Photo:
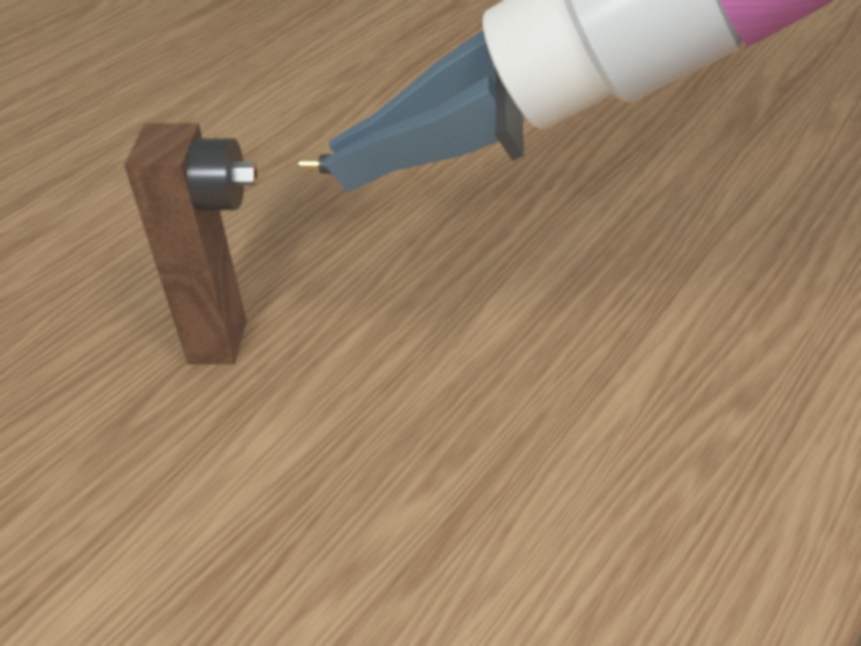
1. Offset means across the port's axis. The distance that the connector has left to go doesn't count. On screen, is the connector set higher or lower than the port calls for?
higher

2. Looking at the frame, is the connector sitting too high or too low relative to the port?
Too high
